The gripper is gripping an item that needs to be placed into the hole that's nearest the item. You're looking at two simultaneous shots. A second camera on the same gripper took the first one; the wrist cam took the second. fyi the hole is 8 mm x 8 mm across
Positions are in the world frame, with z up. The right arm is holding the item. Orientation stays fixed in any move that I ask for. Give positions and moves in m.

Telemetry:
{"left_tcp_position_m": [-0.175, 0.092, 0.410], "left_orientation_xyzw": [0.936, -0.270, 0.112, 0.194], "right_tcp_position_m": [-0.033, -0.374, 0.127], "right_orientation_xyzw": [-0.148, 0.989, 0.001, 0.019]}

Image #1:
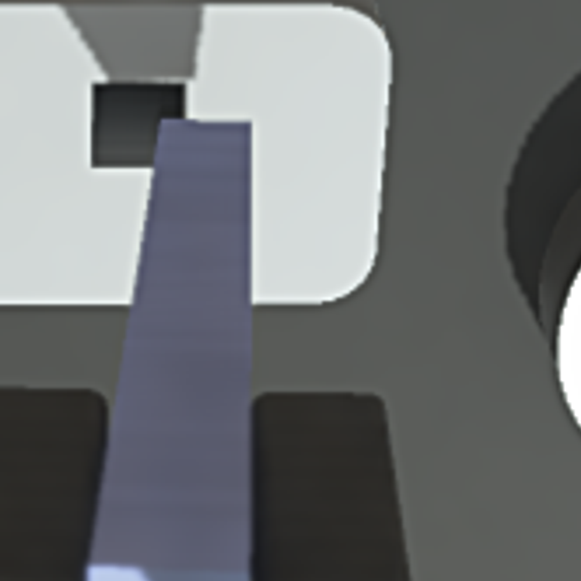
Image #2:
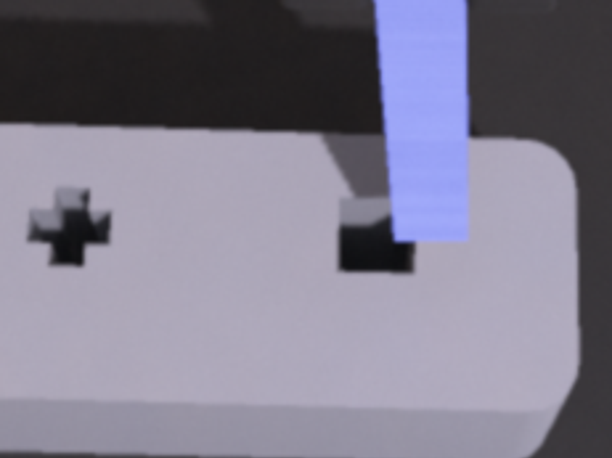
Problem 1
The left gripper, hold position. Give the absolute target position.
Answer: [-0.175, 0.092, 0.410]
